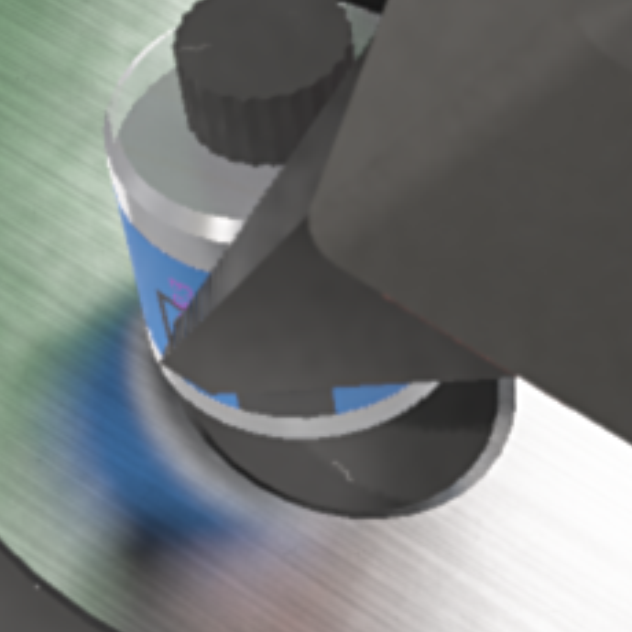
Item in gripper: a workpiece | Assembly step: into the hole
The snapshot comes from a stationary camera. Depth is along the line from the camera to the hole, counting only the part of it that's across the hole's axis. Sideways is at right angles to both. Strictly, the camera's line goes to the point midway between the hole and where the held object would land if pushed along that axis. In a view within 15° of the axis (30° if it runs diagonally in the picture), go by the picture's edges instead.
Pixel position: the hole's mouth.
[339, 359]
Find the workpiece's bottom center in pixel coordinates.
[305, 318]
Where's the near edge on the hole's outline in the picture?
[287, 487]
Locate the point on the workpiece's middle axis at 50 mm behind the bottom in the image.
[265, 66]
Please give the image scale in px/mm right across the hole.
7.5
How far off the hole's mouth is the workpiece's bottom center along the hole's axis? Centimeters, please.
0.61 cm
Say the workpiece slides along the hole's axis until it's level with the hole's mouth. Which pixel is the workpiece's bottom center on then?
[296, 341]
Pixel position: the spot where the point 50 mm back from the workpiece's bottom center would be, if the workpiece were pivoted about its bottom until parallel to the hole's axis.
[391, 103]
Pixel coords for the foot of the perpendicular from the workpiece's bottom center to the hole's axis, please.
[349, 337]
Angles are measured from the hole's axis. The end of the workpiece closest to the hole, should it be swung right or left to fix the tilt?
It should be swung left.
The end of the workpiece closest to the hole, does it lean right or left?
It leans right.
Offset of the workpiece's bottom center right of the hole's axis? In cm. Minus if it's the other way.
-0.64
